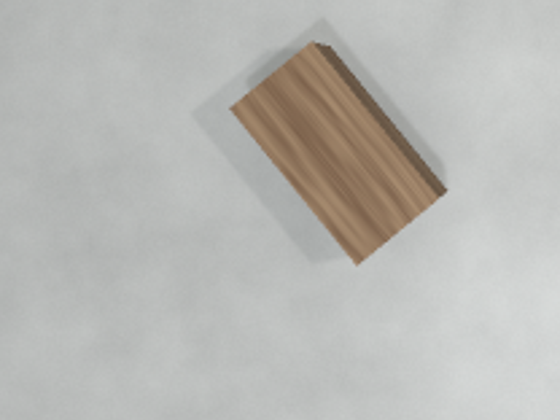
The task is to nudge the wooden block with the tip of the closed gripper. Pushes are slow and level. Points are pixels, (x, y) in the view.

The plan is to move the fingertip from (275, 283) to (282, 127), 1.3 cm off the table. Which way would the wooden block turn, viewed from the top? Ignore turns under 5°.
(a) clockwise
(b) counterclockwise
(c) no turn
a
